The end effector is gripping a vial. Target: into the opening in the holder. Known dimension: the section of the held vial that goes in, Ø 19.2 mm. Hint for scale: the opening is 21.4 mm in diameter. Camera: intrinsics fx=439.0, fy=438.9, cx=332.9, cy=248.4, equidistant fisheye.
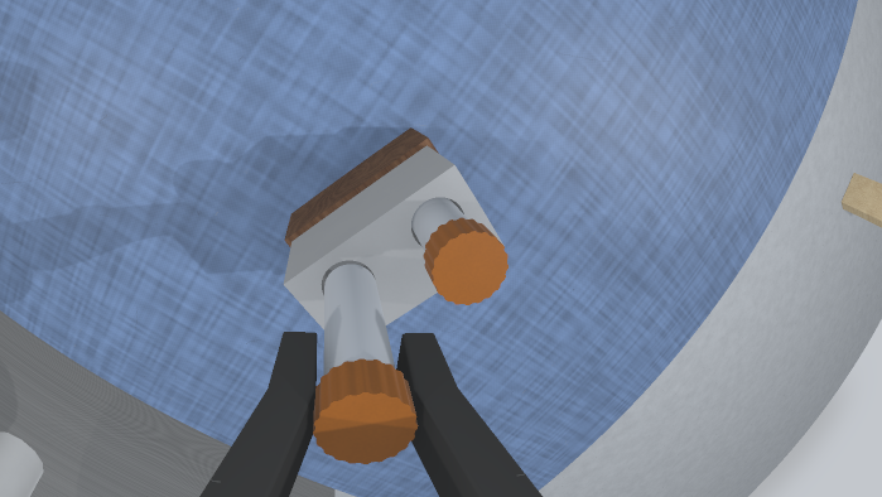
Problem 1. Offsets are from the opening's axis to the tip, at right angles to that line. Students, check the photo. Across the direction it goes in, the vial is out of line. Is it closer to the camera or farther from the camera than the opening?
Closer
